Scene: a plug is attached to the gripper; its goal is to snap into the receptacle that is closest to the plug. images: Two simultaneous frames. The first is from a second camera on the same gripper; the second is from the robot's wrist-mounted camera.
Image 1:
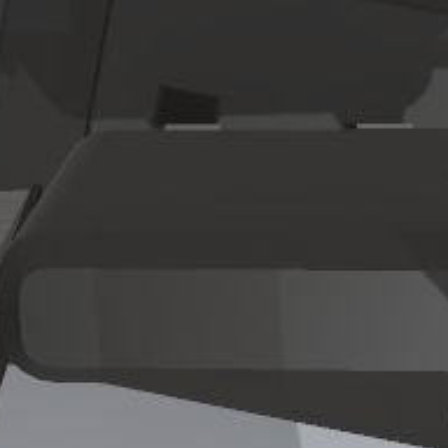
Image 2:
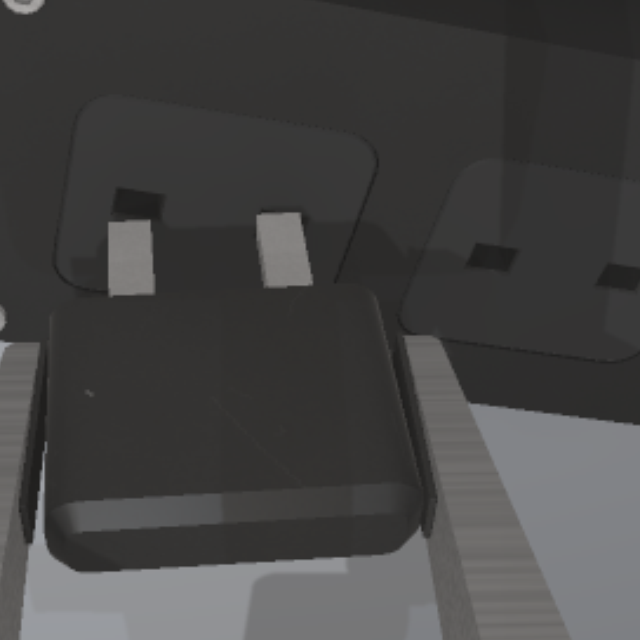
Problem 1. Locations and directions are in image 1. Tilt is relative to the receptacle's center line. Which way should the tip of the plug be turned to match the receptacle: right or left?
Left

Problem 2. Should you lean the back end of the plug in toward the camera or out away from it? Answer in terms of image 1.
away

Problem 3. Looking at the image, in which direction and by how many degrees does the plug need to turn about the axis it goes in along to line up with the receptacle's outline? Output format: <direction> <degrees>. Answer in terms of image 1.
clockwise 12.6

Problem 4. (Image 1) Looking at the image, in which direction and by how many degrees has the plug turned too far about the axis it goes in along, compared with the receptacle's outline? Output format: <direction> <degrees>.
counterclockwise 12.6

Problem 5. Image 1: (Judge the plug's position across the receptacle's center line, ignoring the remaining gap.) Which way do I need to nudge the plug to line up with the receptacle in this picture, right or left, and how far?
Left, 1 mm

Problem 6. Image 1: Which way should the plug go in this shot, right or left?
It should go left.
